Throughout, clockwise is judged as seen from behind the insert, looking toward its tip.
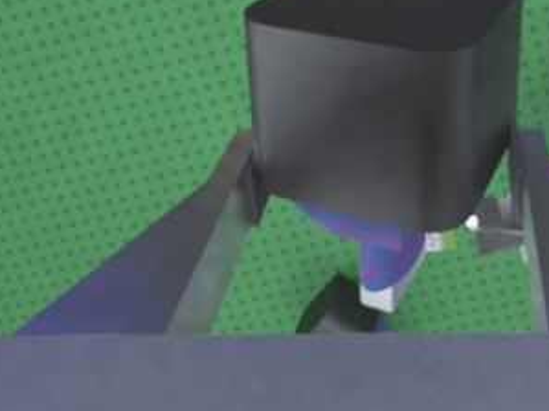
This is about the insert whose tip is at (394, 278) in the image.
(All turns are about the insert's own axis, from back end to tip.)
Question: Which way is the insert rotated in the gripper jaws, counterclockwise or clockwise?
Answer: Clockwise
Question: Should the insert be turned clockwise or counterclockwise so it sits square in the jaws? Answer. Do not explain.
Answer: Counterclockwise
